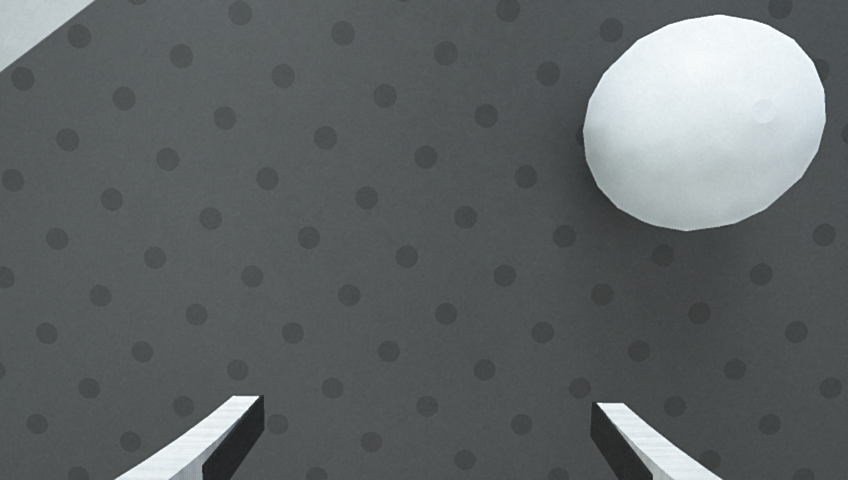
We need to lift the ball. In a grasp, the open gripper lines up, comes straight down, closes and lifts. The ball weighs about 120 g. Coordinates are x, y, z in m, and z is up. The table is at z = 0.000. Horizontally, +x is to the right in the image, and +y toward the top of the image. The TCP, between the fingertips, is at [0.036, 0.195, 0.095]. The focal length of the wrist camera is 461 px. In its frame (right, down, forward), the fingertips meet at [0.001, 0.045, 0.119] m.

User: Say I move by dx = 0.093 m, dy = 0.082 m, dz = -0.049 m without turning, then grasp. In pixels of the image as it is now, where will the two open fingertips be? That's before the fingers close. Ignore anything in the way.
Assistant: [575, 118] and [823, 121]

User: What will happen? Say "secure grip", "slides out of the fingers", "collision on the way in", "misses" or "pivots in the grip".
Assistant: secure grip

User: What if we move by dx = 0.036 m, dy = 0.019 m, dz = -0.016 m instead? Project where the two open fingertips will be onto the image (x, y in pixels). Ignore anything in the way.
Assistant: [405, 322] and [699, 327]

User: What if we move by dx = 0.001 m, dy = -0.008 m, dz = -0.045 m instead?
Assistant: [313, 373] and [549, 377]

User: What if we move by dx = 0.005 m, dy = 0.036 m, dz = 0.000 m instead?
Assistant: [278, 273] and [615, 278]
